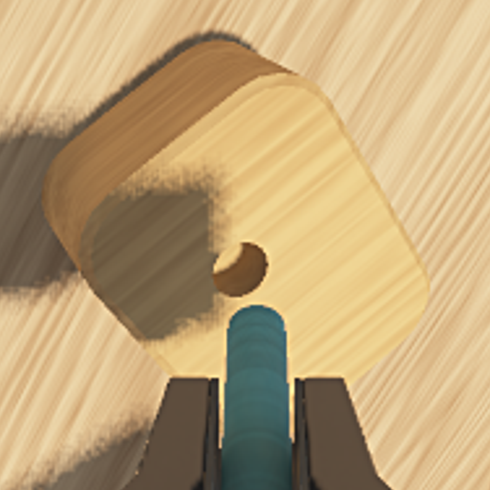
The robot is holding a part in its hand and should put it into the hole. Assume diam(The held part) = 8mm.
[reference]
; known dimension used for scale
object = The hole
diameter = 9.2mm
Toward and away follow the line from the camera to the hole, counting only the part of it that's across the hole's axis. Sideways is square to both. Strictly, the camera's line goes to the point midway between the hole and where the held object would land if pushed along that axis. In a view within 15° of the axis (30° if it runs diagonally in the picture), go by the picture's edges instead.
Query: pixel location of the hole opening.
[240, 270]
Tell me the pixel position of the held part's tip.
[256, 329]
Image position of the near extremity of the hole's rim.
[223, 251]
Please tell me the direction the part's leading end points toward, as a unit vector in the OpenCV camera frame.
[0.00, -0.51, 0.86]
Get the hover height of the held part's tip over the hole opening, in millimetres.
16.5 mm
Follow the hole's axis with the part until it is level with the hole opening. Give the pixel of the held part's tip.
[210, 279]
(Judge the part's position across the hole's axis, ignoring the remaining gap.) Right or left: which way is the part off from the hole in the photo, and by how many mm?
Left, 4.3 mm
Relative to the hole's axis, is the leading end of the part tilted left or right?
right
